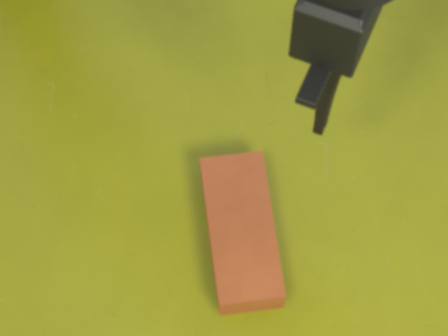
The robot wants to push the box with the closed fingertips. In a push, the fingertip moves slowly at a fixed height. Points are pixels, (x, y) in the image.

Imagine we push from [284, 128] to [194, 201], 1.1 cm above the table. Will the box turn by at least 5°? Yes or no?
Yes
